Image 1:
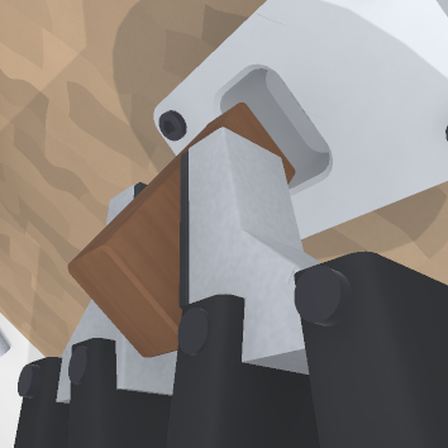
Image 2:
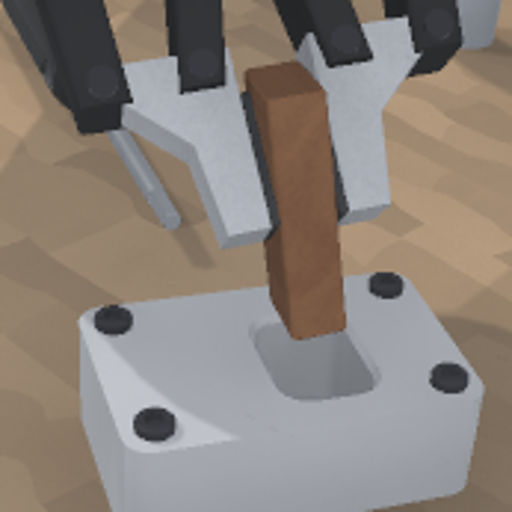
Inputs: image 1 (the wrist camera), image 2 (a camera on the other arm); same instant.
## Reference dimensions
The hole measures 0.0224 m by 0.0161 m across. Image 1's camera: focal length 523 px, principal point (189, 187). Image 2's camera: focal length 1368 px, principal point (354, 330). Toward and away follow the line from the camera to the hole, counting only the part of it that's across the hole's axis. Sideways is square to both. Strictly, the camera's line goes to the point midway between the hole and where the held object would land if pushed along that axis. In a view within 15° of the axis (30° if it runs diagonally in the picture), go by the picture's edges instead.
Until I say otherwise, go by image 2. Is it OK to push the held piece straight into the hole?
No. Tilt the held piece's back end 9.9 degrees to the right and 4.5 degrees toward the viewer, pivoting on its tip. Turn it 3.5 degrees anticlockwise, as seen from its back end. Then guide it straight in.
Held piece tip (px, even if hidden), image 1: (251, 147)
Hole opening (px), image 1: (269, 134)
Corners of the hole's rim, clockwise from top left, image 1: (209, 105), (262, 60), (336, 166), (274, 198)
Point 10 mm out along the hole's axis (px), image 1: (239, 156)
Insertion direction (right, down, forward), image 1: [0.61, -0.46, 0.65]
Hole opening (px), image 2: (313, 353)
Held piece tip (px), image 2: (307, 315)
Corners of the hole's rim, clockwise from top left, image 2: (247, 321), (335, 309), (383, 386), (289, 400)
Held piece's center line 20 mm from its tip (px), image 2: (296, 204)
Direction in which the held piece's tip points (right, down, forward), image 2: [0.07, 0.86, 0.51]
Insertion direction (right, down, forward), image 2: [-0.10, 0.81, 0.57]
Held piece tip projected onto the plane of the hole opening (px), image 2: (304, 354)
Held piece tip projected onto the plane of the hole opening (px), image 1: (275, 129)
